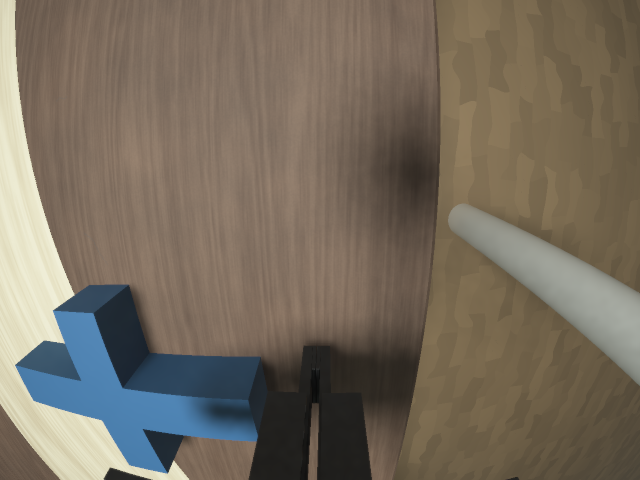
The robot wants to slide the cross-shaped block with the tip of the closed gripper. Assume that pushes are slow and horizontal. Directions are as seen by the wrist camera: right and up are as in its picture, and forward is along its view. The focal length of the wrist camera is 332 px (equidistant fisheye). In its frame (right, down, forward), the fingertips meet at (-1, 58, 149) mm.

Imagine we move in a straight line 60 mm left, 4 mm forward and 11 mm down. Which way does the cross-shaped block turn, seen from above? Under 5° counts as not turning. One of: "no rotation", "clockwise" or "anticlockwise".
no rotation

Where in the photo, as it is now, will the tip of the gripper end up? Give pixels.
(199, 374)
